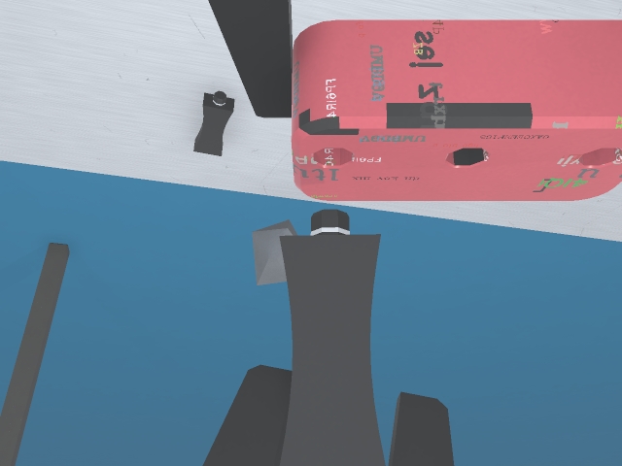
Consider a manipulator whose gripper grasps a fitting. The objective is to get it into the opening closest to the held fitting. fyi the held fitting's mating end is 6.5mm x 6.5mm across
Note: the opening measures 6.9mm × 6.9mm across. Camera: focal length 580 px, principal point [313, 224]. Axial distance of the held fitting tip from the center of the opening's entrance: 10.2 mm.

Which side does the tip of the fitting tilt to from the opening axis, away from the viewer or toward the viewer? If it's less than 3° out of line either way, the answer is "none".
none

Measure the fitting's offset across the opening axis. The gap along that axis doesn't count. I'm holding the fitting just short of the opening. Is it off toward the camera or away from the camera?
It's off away from the camera.

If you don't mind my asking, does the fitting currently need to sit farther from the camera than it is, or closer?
closer
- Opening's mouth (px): [333, 158]
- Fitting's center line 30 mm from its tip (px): [332, 395]
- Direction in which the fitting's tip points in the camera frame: [0.00, -0.93, 0.36]
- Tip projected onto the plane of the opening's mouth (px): [329, 162]
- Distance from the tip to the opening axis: 1.9 mm
